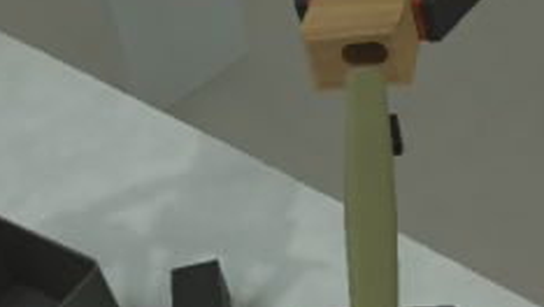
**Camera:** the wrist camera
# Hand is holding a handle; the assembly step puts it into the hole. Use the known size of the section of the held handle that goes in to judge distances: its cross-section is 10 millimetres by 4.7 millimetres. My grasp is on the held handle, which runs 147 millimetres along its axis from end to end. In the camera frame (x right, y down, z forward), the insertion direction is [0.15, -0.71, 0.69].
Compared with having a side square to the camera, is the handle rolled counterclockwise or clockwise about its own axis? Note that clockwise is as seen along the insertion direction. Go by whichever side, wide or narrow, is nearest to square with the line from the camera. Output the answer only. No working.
clockwise
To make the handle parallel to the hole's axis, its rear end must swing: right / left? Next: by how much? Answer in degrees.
8° left
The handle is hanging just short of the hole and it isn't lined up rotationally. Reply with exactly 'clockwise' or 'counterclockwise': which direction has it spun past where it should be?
clockwise
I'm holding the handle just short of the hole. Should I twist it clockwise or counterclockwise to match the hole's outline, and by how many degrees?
Counterclockwise, 22 degrees.
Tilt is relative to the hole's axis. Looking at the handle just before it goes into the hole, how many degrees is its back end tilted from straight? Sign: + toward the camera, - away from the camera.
+7°
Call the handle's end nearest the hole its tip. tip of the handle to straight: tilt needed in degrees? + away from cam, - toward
-7°
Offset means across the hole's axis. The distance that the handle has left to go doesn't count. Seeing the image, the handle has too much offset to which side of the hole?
The right
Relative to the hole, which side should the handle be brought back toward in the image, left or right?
Left
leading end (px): [365, 73]
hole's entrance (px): [364, 54]
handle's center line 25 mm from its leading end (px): [367, 123]
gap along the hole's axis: 5.7 mm
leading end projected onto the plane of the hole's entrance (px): [368, 61]
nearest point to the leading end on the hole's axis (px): [360, 65]
